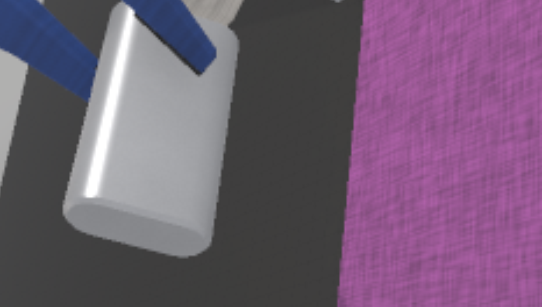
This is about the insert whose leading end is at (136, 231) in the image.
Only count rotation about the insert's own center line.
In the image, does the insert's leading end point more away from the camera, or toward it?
toward
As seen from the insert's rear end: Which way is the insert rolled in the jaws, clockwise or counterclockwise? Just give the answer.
clockwise
